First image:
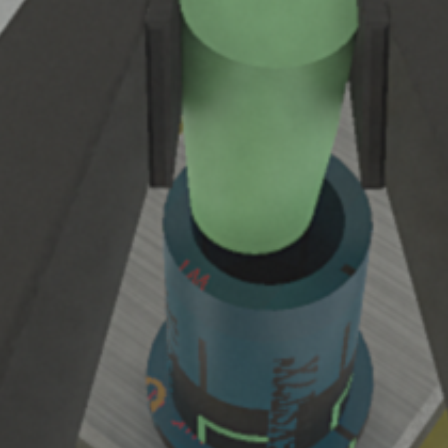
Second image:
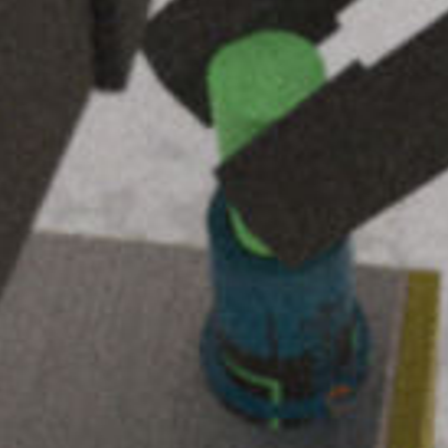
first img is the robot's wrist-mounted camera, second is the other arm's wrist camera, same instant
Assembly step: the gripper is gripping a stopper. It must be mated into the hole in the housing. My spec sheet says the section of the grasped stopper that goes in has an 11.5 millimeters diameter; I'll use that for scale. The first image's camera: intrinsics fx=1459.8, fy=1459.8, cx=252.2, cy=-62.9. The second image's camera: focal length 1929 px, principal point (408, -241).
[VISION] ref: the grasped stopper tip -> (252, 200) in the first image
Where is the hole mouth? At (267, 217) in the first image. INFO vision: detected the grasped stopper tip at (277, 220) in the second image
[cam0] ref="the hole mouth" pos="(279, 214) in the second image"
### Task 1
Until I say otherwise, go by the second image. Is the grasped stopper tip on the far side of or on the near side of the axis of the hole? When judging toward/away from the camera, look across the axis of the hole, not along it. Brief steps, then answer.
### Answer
The second image: tip at (277, 220), hole at (279, 214)
The first image: tip at (252, 200), hole at (267, 217)
Let g be the gap along the axis, d the offset away from the second image's camera, and s the offset to the right in the second image
s ≈ -0.3 mm
In the second image it looks -0.6 mm out along the axis: 0.61 g + 0.8 d = -0.6
In the first image it looks 1.2 mm out along the axis: 0.57 g - 0.31 d - 0.76 s = 1.2
Solving: g = 0.9 mm, d = -1.4 mm
Answer: Near side
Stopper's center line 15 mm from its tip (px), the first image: (263, 77)
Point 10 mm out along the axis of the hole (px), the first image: (271, 139)
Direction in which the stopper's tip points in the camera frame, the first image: [-0.06, 0.71, 0.70]
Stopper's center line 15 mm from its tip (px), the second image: (271, 128)
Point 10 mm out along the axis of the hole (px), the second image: (277, 156)
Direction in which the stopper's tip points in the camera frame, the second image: [0.00, 0.79, 0.61]
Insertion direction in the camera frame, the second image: [-0.01, 0.77, 0.64]
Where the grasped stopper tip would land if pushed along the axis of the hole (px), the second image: (278, 225)
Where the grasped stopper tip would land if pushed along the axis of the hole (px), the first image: (251, 208)

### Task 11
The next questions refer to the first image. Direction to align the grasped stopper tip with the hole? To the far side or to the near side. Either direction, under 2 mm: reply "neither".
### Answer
neither

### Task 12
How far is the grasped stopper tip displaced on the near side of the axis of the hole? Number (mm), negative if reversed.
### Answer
-0.8
